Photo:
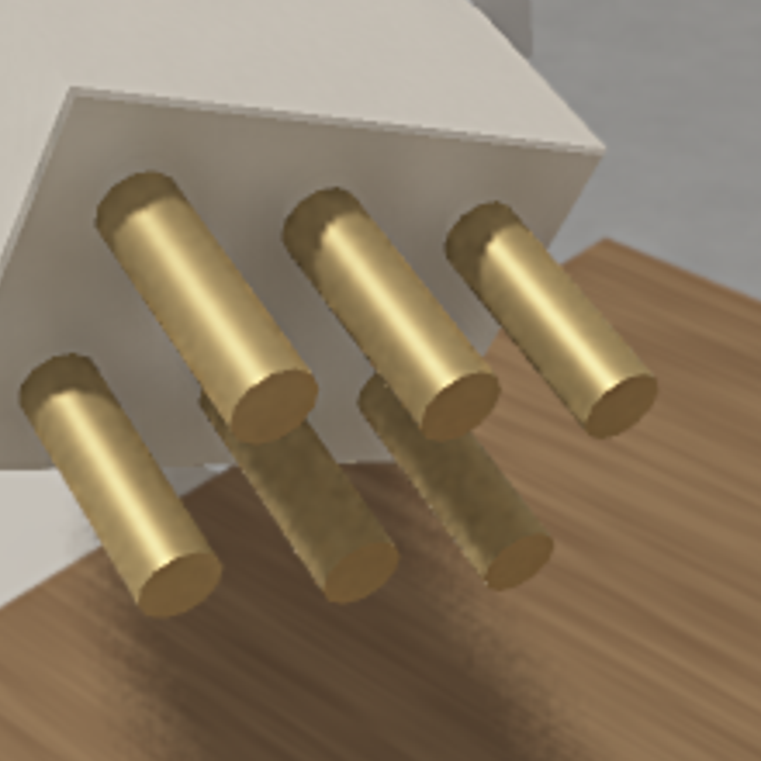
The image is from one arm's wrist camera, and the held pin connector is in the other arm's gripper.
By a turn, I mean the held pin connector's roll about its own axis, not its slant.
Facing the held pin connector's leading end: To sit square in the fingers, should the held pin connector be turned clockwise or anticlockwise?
Anticlockwise

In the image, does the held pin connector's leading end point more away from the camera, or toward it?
Toward

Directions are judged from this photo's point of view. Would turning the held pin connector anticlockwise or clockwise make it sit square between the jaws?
Anticlockwise
